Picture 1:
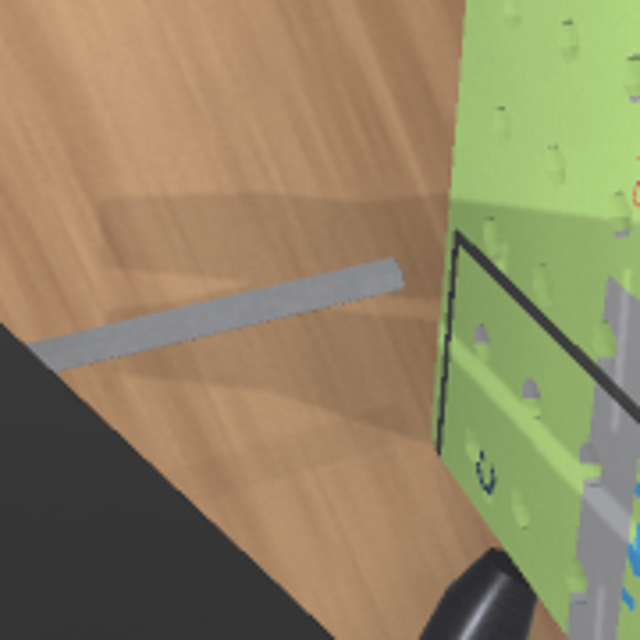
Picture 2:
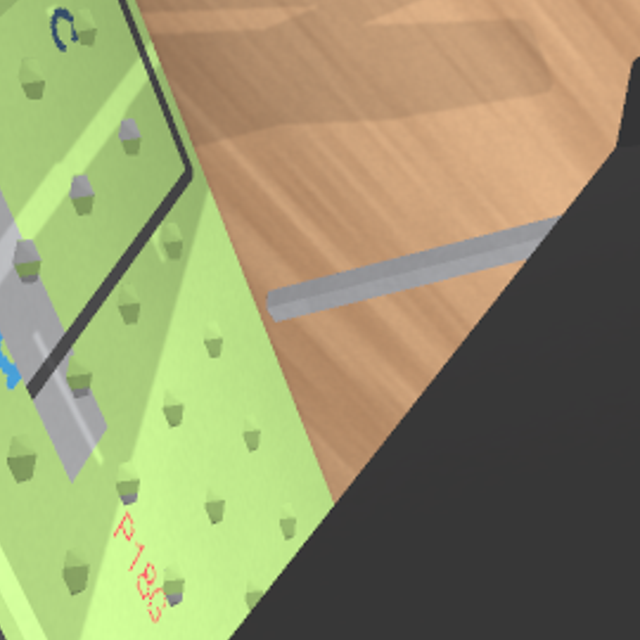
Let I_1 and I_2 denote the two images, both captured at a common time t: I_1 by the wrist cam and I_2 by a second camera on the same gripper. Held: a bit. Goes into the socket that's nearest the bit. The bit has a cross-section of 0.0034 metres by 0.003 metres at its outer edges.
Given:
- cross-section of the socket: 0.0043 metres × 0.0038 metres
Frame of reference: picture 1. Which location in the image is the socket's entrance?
(543, 285)
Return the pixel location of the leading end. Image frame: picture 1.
(397, 273)
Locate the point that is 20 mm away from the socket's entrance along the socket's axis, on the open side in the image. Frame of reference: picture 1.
(333, 292)
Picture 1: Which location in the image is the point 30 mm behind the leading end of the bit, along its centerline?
(88, 346)
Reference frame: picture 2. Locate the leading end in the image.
(275, 305)
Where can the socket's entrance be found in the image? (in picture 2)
(129, 303)
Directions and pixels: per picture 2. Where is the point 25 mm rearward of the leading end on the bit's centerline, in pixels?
(509, 245)
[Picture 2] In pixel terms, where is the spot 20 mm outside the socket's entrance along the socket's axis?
(327, 272)
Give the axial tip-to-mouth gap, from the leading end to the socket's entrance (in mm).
14 mm
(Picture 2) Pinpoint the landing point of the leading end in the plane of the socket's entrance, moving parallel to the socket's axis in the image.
(134, 327)
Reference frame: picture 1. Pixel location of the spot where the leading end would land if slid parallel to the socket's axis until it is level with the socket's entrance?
(549, 268)
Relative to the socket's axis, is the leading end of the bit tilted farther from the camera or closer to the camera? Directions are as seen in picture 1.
Farther
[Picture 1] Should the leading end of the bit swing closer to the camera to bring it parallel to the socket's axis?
Yes
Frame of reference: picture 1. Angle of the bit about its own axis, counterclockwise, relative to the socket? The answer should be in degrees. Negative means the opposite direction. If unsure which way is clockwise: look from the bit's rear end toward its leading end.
4
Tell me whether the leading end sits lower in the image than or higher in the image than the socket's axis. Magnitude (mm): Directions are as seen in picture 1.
Higher, 2 mm
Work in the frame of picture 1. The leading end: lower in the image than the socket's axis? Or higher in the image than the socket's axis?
Higher
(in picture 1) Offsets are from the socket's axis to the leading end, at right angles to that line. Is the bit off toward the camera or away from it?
toward
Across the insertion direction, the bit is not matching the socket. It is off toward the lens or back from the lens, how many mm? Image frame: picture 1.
Toward the lens, 2 mm.
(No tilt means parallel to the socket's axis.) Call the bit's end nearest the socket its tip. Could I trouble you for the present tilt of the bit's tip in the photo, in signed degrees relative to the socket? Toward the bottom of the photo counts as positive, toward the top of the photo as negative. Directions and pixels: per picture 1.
-11°
